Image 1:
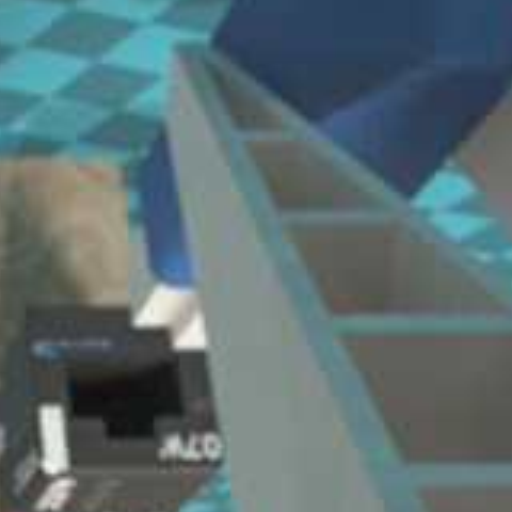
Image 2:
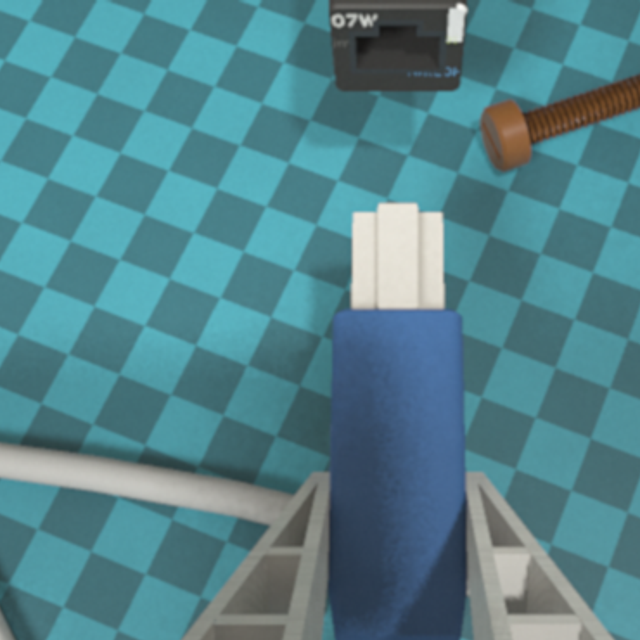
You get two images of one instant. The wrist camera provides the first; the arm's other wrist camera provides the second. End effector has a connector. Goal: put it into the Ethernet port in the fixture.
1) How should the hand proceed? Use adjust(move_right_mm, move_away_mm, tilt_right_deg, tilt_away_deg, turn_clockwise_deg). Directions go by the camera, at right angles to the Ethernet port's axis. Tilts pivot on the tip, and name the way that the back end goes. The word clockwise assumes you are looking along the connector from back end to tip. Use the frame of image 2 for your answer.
adjust(0.0, 0.0, 0, 0, 0)
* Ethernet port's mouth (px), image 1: [124, 386]
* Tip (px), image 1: [191, 290]
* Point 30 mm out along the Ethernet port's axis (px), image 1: [199, 280]
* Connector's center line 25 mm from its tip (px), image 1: [272, 176]
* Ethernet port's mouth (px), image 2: [397, 52]
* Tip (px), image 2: [397, 224]
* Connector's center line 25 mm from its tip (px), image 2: [397, 399]
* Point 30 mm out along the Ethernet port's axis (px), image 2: [397, 241]
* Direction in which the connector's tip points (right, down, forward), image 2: [0.00, -0.96, 0.29]
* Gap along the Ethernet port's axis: 27.5 mm
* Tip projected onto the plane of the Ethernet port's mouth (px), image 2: [397, 52]
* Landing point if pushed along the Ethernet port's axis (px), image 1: [124, 386]

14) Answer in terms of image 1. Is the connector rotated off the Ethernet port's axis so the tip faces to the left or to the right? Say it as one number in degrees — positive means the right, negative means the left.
0
